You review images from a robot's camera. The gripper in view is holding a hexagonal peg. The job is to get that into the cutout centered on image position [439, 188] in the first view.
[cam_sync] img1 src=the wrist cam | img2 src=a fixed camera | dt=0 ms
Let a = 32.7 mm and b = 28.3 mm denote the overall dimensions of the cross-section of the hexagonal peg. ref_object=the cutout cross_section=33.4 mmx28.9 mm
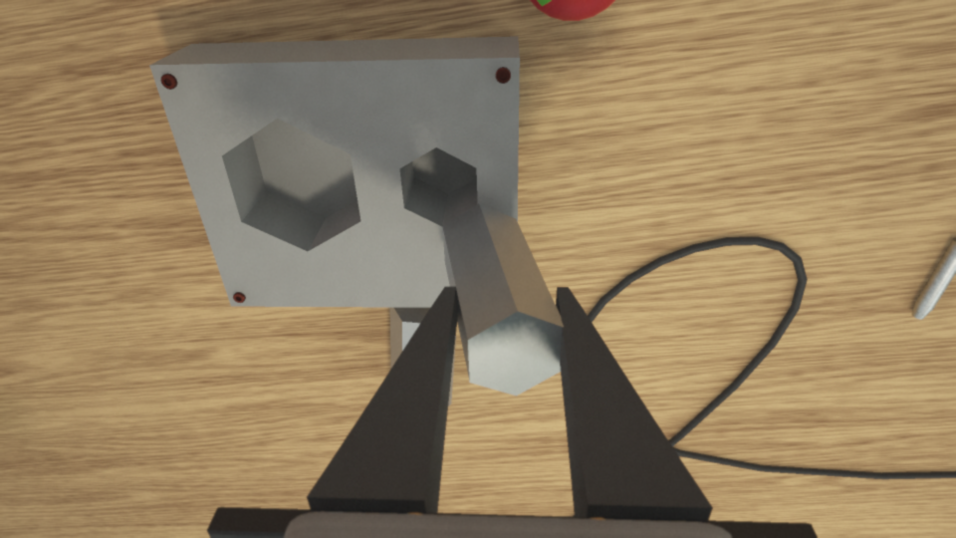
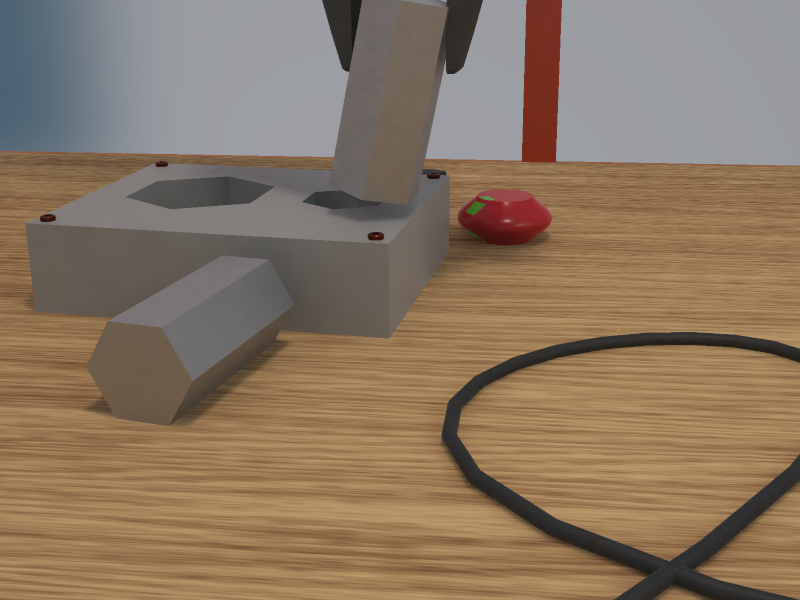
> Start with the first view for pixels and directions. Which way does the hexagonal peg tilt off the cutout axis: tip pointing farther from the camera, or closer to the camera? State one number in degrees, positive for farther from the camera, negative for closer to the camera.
2
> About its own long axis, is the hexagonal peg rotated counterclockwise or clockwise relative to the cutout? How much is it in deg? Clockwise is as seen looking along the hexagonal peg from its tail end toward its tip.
0°
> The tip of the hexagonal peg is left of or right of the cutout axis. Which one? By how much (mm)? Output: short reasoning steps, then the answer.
Tip at [480, 241], cutout at [439, 188]
Gap along the axis ≈ 8.2 mm
Pushed straight in, it lands at [480, 230]
Its miss has a component of 47.0 px right
Scale that way ≈ 2.56 px/mm
Offset = 47.0 / 2.56 = 18.4 mm
Final answer: Right, 18.4 mm
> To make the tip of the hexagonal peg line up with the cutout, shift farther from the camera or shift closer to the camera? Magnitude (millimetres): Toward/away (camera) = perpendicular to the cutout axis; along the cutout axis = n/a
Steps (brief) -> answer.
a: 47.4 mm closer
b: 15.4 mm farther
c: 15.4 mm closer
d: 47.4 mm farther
The first view: tip at [480, 241], cutout at [439, 188]
The second view: tip at [373, 189], cutout at [345, 198]
Let g be the gap along the axis, d the offset away from the first view's camera, and s the offset to the right in the first view
s ≈ 18.3 mm
In the first view it looks 16.0 mm out along the axis: 0.45 g + 0.89 d - 0.08 s = 16.0
In the second view it looks 3.0 mm out along the axis: 0.97 g - 0.21 d - 0.1 s = 3.0
Solving: g = 8.3 mm, d = 15.4 mm
Final answer: c
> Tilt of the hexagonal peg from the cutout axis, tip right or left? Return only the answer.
Left
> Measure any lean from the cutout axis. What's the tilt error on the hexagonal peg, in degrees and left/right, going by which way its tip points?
11° left
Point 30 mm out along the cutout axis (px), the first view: [430, 227]
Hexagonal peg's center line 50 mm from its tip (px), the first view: [505, 320]
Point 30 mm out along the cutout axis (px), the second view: [344, 117]
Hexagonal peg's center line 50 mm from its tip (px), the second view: [401, 47]
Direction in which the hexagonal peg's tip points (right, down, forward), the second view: [-0.19, 0.92, 0.34]
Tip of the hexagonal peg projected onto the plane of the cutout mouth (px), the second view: [374, 212]
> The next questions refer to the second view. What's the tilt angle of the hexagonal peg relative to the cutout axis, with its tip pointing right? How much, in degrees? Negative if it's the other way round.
-11
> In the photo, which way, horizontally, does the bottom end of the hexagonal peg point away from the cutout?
Left
